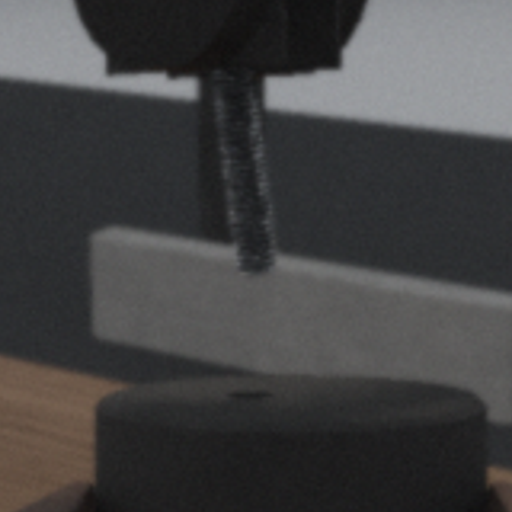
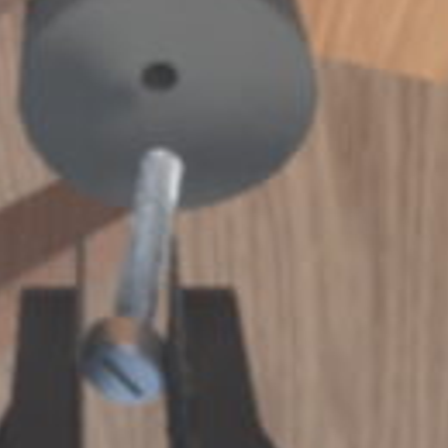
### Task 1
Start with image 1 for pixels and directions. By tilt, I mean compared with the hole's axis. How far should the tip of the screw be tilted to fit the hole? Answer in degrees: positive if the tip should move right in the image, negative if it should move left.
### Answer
-6.8°
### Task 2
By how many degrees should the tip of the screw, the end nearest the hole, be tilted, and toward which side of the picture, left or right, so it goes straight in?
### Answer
6.8° to the left
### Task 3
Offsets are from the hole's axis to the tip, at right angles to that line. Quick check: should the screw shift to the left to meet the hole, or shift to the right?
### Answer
It should shift to the left.
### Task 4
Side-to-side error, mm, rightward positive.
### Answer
1 mm
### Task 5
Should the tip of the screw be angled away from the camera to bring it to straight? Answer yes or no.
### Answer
no
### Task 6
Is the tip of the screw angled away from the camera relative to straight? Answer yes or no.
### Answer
yes
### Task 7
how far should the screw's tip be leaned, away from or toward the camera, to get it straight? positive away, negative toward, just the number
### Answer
-10.3°
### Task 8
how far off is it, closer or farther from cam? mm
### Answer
closer, 1 mm
